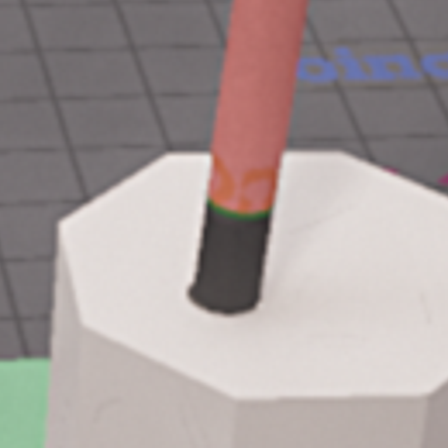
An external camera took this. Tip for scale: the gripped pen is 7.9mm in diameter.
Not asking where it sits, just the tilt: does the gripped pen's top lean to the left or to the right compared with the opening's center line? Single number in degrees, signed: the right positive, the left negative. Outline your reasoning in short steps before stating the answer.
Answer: Leading end at (224, 302)
30 mm back along its center line: (260, 69)
If it were straight, that would be at (247, 70)
The difference has a component of 12.9 px to the right
At about 9.25 px/mm, that's 12.9 / 9.25 = 1.4 mm
Its top leans asin(1.4 / 30) = 3° that way, so its leading end points to the left
Answer: 3
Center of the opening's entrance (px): (224, 295)
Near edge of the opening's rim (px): (221, 316)
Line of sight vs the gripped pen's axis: 58°
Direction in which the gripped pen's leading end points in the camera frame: [-0.10, 0.84, 0.53]
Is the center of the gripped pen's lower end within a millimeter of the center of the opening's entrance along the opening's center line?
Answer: Yes
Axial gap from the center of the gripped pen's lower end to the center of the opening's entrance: 0.3 mm
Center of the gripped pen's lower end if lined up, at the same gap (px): (224, 292)
